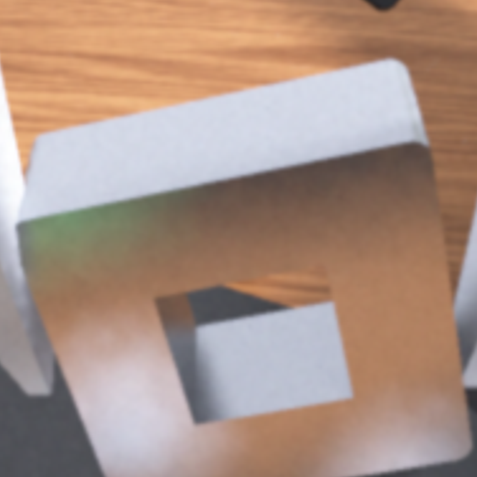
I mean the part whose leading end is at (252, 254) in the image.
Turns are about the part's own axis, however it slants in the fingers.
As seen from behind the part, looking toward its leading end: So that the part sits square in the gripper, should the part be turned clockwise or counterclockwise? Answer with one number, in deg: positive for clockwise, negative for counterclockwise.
12

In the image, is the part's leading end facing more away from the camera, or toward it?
away

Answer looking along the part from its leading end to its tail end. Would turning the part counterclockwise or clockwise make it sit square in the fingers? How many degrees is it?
12° counterclockwise

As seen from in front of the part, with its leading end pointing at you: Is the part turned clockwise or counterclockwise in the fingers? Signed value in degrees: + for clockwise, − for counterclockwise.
12
